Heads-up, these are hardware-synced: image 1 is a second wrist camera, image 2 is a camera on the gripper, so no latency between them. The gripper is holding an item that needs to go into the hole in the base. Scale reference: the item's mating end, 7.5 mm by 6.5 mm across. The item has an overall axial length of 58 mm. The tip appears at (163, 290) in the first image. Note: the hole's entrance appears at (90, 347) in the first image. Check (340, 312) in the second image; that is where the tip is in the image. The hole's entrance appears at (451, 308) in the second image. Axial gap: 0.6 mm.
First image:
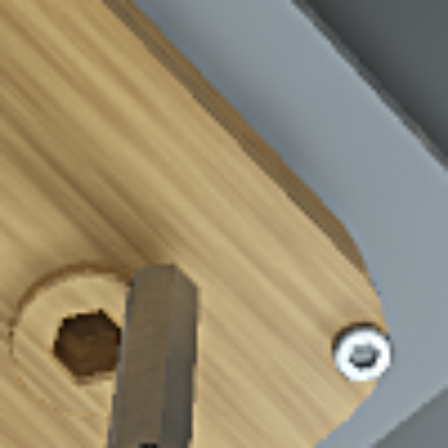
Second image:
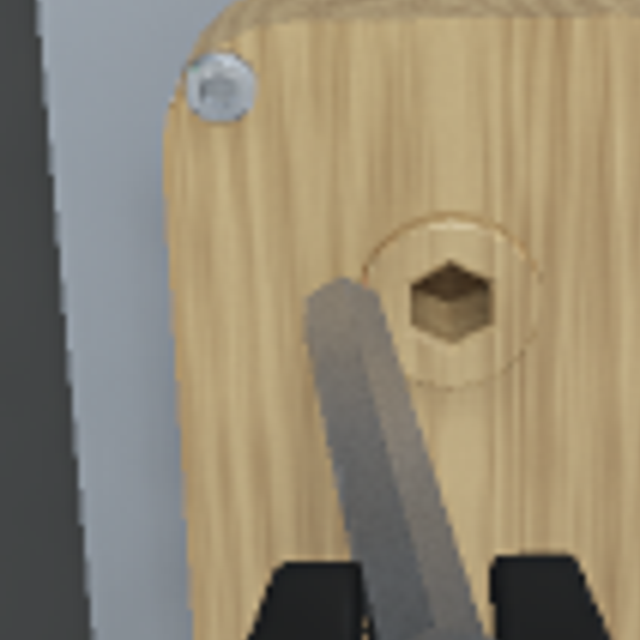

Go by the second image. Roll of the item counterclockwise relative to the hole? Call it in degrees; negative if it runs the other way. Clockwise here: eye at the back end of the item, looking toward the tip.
0
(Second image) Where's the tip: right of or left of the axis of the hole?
Left
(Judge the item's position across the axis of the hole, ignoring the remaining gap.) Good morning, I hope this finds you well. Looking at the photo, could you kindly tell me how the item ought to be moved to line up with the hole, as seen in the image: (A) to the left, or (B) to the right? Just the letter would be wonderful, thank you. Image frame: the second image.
B
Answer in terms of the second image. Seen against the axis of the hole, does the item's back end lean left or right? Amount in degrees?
9° right
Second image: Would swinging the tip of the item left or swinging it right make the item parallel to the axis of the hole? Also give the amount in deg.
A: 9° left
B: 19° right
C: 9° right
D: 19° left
C
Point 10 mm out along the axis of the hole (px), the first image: (91, 398)
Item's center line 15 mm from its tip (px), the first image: (154, 381)
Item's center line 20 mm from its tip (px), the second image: (370, 425)
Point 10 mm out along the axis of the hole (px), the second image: (453, 362)
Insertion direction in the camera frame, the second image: [-0.06, -0.30, 0.95]
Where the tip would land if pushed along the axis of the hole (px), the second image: (341, 309)
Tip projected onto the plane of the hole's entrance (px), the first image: (163, 288)
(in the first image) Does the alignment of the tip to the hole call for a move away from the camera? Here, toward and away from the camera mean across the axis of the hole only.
Yes
